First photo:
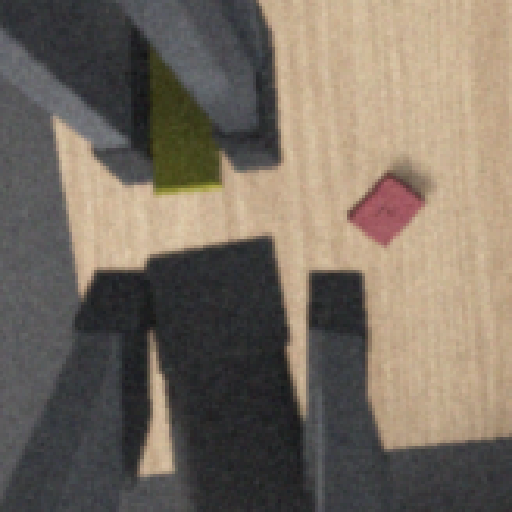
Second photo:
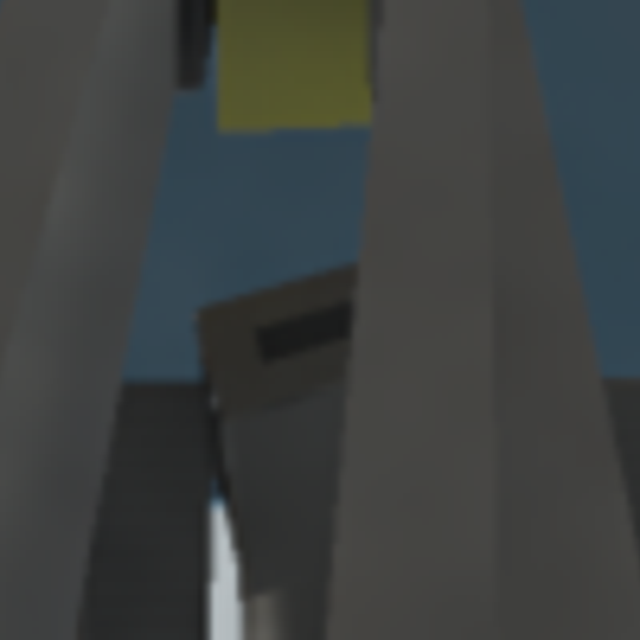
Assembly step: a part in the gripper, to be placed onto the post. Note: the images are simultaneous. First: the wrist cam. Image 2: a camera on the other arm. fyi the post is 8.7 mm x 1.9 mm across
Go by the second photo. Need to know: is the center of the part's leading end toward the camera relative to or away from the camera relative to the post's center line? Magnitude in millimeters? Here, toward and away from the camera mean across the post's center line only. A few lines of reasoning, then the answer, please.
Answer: The second photo: leading end at (340, 321), post at (293, 119)
The first photo: leading end at (206, 250), post at (188, 190)
Let g be the gap along the axis, d the offset away from the second photo's camera, and s the offset to the right in the second photo
s ≈ 2.8 mm
In the second photo it looks 10.7 mm out along the axis: 0.85 g - 0.52 d + 0.01 s = 10.7
In the first photo it looks 7.3 mm out along the axis: 0.94 g + 0.33 d - 0.05 s = 7.3
Solving: g = 9.6 mm, d = -4.8 mm
So: Toward, 4.8 mm

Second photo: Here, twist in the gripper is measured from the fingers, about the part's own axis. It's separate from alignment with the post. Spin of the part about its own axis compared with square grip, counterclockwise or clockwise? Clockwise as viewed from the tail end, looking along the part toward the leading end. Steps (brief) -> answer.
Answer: Across its leading end, its midline runs from (204, 362) to (472, 282)
Square in the fingers, that would run from (202, 345) to (476, 298)
So it's rolled about 9° clockwise
So: Clockwise

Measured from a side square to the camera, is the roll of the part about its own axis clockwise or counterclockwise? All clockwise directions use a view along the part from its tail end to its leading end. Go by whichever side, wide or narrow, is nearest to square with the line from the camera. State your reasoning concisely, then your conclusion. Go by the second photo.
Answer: Across its leading end, its midline runs from (204, 362) to (472, 282)
Square to the camera, that would run from (202, 347) to (476, 296)
So it's rolled about 8° clockwise
So: Clockwise

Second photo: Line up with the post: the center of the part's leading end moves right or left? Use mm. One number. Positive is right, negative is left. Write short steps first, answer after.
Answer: Leading end at (340, 321), post at (293, 119)
Gap along the axis ≈ 9.5 mm
Pushed straight on, it lands at (342, 166)
Its miss has a component of 49.5 px right
Scale that way ≈ 17.84 px/mm
Offset = 49.5 / 17.84 = 2.8 mm
So: -2.8

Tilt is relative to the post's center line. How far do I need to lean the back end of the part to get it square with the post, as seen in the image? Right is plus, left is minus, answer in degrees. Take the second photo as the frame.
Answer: -6°

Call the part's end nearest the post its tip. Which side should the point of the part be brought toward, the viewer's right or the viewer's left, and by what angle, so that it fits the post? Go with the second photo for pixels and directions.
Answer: The viewer's right, 6°

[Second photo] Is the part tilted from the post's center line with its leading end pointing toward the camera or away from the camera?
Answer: Toward

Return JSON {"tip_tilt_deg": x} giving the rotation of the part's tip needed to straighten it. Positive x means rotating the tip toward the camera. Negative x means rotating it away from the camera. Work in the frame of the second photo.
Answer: {"tip_tilt_deg": -9}

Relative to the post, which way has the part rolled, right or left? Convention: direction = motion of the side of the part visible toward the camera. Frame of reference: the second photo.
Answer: Right
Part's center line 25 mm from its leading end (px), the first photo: (242, 466)
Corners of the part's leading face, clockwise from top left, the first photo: (144, 255), (273, 232), (264, 244), (142, 266)
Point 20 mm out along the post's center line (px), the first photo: (193, 348)
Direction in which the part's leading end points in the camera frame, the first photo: [-0.20, -0.92, 0.32]
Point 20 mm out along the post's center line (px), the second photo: (290, 432)
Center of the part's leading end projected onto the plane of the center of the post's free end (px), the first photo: (203, 175)
